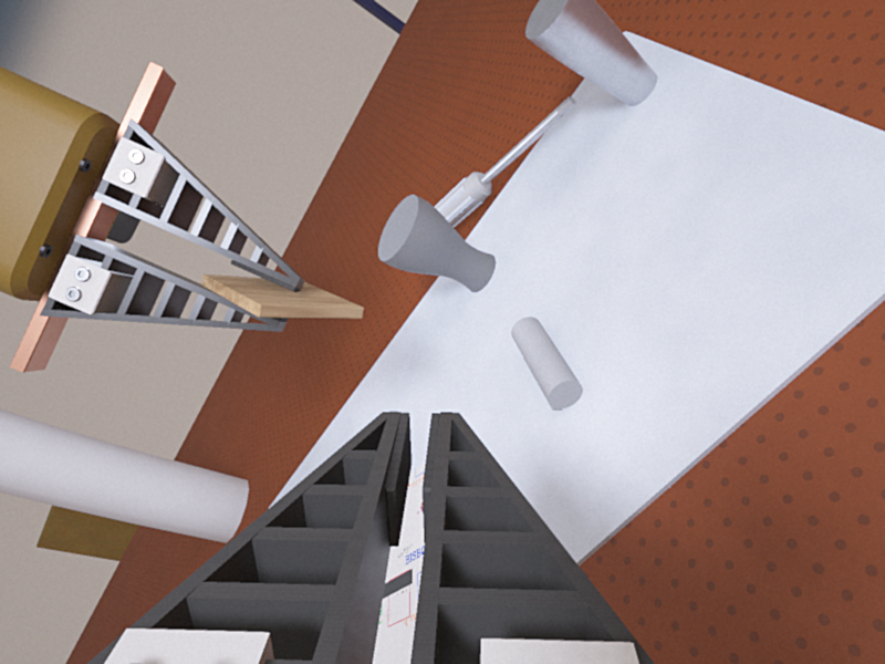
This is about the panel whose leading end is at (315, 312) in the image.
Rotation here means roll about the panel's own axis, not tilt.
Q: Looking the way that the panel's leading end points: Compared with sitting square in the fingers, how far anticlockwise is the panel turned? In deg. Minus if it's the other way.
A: -18
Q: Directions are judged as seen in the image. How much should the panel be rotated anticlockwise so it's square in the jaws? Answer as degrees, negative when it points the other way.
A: -18
